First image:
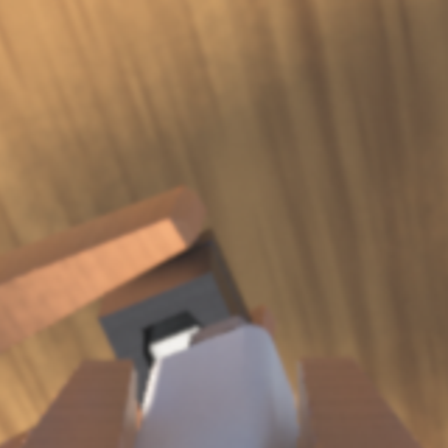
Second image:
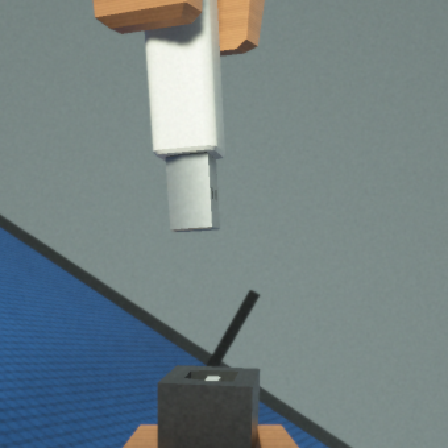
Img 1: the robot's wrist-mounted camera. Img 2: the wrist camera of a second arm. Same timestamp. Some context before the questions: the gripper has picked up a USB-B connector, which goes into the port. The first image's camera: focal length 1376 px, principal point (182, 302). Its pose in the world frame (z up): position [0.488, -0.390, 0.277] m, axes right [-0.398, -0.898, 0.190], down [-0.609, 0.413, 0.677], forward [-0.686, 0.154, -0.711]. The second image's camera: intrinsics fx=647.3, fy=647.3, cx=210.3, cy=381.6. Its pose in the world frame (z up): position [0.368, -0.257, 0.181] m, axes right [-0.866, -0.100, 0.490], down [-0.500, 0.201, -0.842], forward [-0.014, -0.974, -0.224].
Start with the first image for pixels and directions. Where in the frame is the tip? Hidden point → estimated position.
(226, 354)

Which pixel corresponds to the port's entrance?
(177, 347)

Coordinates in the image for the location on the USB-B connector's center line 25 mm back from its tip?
(221, 430)

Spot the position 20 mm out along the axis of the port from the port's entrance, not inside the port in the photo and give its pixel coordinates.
(171, 407)

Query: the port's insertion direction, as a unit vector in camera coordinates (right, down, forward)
[0.03, -0.30, 0.95]

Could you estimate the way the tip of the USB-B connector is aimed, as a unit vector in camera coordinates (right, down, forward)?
[0.05, -0.23, 0.97]

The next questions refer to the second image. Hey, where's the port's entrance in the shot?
(211, 375)

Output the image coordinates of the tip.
(195, 230)

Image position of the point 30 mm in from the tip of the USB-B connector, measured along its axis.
(183, 40)

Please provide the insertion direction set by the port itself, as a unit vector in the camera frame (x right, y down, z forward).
[-0.01, 0.98, 0.21]

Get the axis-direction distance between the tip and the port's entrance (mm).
23.3 mm

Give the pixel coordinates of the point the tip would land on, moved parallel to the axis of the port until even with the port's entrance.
(193, 365)

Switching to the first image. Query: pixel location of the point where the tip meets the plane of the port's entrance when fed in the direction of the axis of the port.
(225, 290)

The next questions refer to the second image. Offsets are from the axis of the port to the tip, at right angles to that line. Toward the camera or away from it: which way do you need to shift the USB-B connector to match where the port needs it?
Toward

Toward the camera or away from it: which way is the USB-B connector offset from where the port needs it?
Away

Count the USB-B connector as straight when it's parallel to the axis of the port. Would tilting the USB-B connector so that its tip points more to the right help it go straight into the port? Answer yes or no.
no

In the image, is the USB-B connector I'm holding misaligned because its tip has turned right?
Yes

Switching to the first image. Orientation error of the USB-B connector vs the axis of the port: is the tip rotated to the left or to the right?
Right
